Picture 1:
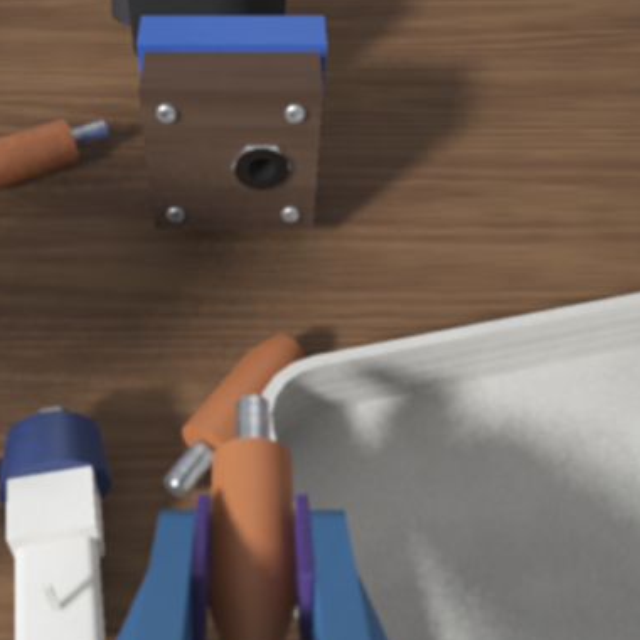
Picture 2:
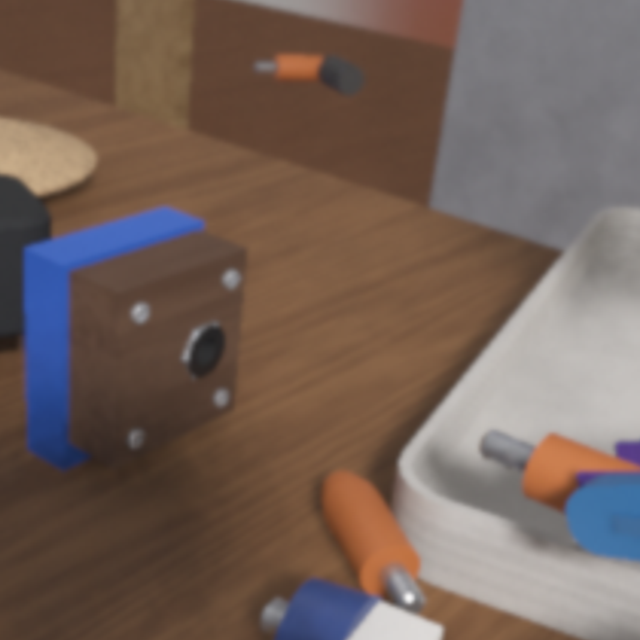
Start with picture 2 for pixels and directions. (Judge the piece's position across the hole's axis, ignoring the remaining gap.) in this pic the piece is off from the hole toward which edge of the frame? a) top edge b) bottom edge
a
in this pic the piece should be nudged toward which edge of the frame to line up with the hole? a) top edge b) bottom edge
b
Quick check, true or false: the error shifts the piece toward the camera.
True
